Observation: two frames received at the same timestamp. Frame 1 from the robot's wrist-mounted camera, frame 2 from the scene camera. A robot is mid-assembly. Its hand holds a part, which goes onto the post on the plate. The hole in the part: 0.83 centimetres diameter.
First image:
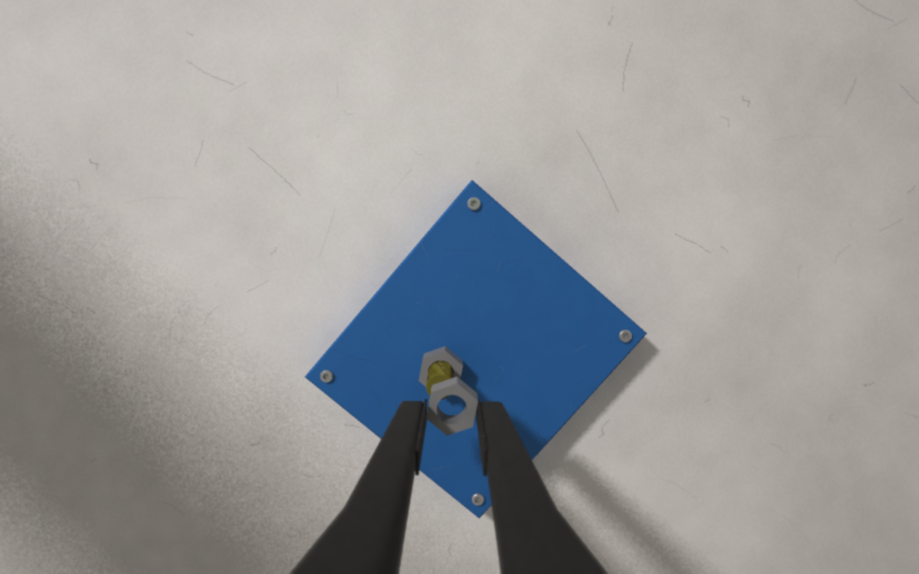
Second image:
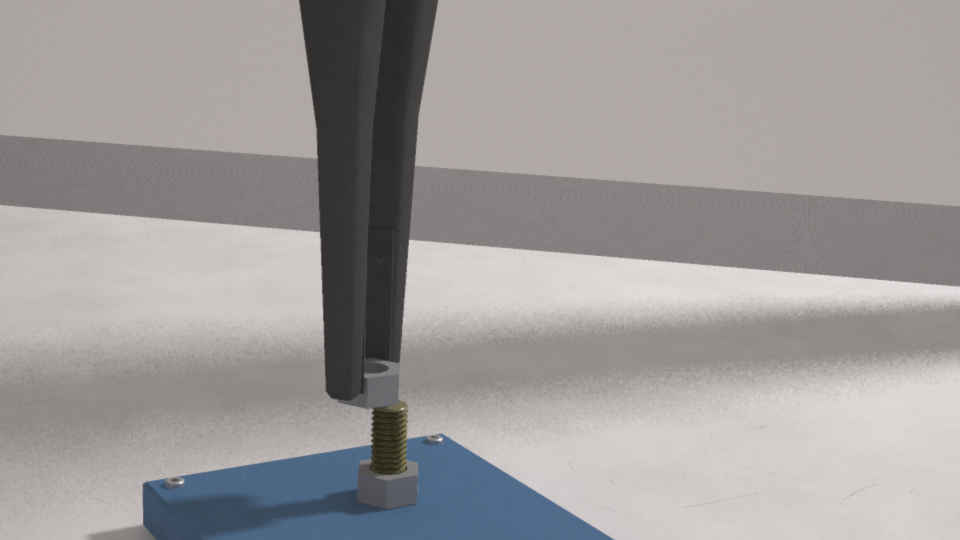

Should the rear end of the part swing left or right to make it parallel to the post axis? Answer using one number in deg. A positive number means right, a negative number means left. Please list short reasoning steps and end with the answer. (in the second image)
Leading end at (368, 398)
10 mm back along its center line: (369, 353)
If it were straight, that would be at (369, 353)
The difference has a component of 0.0 px right
At about 4.74 px/mm, that's 0.0 / 4.74 = 0.0 mm
Its rear end leans asin(0.0 / 10) = 0° that way
Answer: 0
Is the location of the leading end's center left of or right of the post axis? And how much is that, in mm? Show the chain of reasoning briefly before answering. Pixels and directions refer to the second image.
Leading end at (368, 398), post at (390, 404)
Gap along the axis ≈ 1.9 mm
Pushed straight on, it lands at (368, 407)
Its miss has a component of 21.4 px left
Scale that way ≈ 4.68 px/mm
Offset = 21.4 / 4.68 = 4.6 mm
Answer: Left, 4.6 mm
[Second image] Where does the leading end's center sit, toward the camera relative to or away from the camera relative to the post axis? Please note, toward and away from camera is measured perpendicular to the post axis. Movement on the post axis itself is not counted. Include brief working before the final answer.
The second image: leading end at (368, 398), post at (390, 404)
The first image: leading end at (452, 401), post at (439, 387)
Let g be the gap along the axis, d the offset away from the second image's camera, and s the offset to the right in the second image
s ≈ -4.6 mm
In the second image it looks 1.1 mm out along the axis: 0.95 g + 0.32 d = 1.1
In the first image it looks 4.0 mm across the axis (right is positive): -0.89 d - 0.46 s = 4.0
Solving: g = 1.9 mm, d = -2.1 mm
Answer: Toward
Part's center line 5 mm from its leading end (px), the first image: (452, 407)
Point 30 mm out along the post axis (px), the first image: (435, 427)
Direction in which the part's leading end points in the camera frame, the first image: [-0.01, -0.10, 0.99]
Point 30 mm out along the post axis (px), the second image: (393, 268)
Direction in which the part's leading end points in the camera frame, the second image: [-0.04, 0.97, 0.22]
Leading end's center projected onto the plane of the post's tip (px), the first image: (452, 399)
